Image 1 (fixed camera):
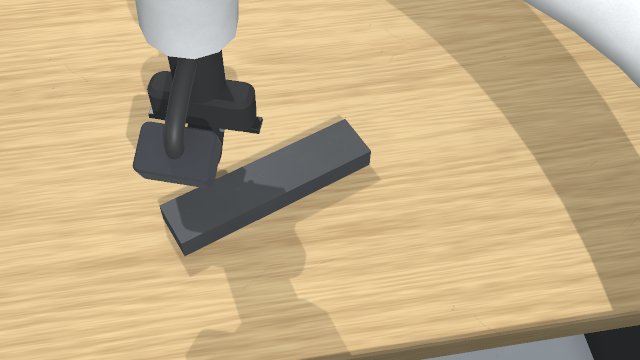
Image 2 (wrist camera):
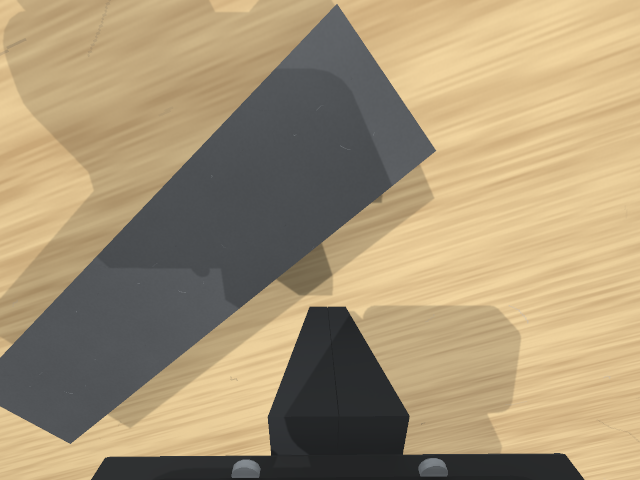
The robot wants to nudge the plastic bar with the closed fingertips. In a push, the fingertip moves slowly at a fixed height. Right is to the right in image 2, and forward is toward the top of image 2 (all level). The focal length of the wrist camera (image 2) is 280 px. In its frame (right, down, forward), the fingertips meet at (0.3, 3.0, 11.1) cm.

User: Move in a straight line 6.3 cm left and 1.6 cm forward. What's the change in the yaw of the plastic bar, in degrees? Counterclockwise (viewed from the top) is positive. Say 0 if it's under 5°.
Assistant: 0
